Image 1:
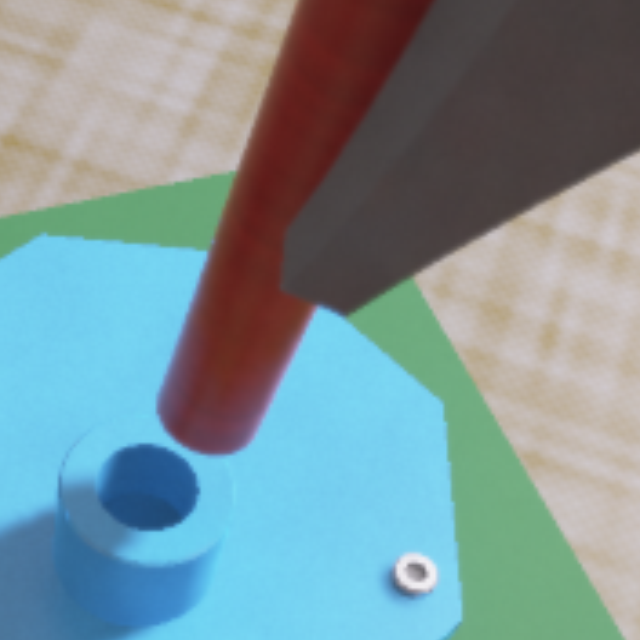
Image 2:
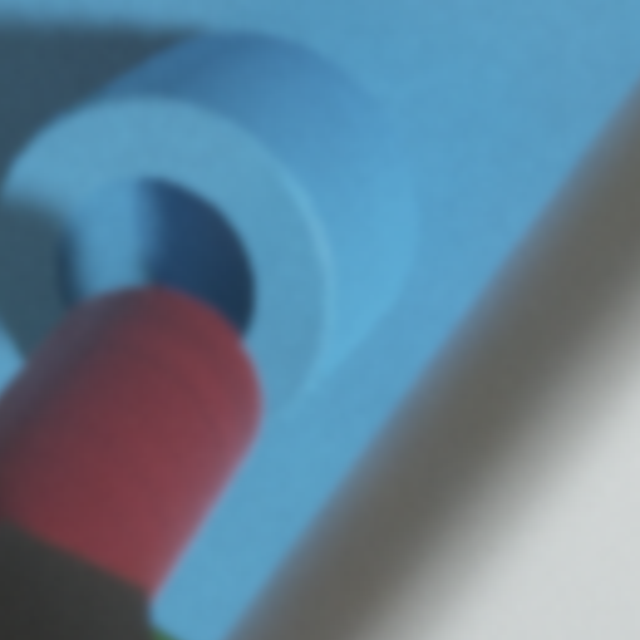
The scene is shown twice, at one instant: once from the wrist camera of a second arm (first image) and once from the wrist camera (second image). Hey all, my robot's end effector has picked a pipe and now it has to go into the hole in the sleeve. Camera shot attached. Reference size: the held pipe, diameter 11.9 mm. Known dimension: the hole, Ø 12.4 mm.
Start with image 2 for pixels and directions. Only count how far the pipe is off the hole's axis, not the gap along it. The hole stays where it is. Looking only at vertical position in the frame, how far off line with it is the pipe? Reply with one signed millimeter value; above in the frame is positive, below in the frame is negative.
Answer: -1.0 mm
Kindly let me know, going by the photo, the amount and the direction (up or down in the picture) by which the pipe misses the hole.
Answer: Down, 1.0 mm
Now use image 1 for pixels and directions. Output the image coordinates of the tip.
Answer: (208, 411)
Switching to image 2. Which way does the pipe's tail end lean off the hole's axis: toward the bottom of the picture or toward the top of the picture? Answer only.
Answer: down
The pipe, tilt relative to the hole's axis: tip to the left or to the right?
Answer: left
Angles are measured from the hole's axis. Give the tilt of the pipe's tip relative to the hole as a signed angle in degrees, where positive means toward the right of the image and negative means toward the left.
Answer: -5°
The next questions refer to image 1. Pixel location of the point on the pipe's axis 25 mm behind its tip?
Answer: (270, 262)
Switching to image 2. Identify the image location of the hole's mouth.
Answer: (154, 280)
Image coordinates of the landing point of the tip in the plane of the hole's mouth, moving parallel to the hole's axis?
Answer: (246, 307)
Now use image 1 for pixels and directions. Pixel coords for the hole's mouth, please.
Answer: (147, 486)
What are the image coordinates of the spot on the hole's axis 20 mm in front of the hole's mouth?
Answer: (166, 385)
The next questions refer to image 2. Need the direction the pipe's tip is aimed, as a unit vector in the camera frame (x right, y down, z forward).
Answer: [0.22, -0.42, 0.88]
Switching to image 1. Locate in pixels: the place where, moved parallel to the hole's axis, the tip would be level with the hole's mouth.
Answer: (192, 477)
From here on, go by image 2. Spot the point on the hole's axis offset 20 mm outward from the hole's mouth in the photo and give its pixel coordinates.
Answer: (1, 404)
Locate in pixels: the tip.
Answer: (152, 392)
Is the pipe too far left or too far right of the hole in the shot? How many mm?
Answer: Right, 5.5 mm
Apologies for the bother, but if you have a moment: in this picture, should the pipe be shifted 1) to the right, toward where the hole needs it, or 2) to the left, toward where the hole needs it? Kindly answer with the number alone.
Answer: 2
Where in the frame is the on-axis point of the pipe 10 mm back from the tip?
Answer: (89, 475)
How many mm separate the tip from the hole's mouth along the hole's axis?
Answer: 13.7 mm
